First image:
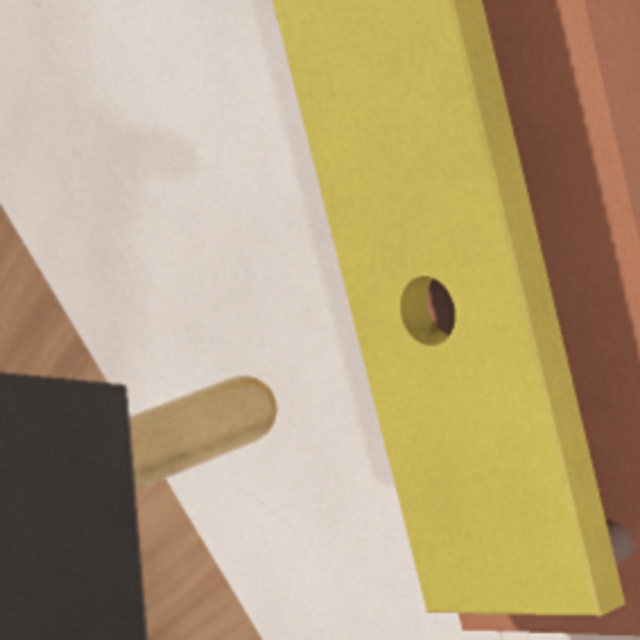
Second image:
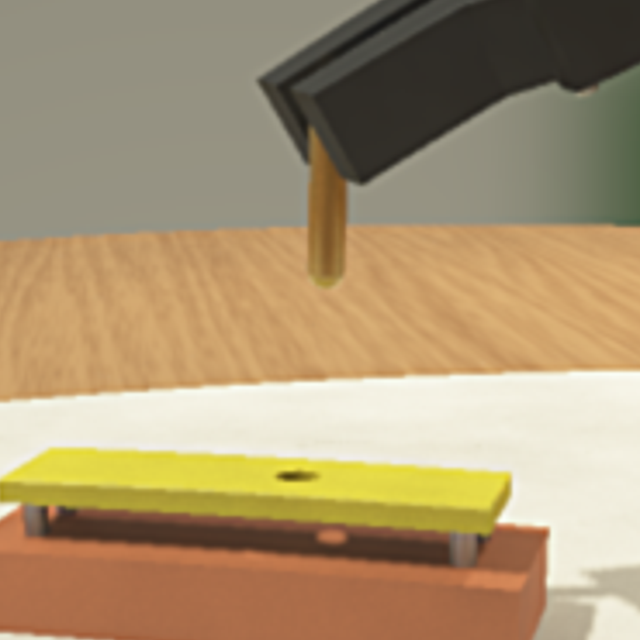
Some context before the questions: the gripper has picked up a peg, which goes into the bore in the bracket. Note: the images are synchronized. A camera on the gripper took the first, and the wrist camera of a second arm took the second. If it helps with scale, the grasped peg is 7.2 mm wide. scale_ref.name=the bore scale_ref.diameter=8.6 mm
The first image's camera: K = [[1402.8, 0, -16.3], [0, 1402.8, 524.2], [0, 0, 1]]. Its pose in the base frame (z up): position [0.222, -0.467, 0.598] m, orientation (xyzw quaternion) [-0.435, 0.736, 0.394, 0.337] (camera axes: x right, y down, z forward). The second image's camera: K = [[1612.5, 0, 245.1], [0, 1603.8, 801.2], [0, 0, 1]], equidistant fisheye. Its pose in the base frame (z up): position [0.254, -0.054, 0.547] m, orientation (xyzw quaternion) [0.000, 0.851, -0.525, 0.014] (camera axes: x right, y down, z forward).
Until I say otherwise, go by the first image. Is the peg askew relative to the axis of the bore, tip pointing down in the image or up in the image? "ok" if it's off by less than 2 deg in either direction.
Up
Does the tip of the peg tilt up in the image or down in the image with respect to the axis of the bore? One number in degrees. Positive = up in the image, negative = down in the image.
+3
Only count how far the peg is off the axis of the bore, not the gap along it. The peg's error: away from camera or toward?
Toward the camera.
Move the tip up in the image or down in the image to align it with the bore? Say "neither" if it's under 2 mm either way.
Up
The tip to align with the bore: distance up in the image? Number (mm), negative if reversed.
+4.0
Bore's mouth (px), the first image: (427, 311)
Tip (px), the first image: (268, 399)
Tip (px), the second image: (325, 288)
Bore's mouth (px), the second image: (298, 476)
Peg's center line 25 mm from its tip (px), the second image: (328, 158)
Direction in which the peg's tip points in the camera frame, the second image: [-0.01, 0.85, 0.53]
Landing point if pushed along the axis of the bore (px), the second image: (327, 465)
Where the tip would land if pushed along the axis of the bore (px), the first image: (493, 325)
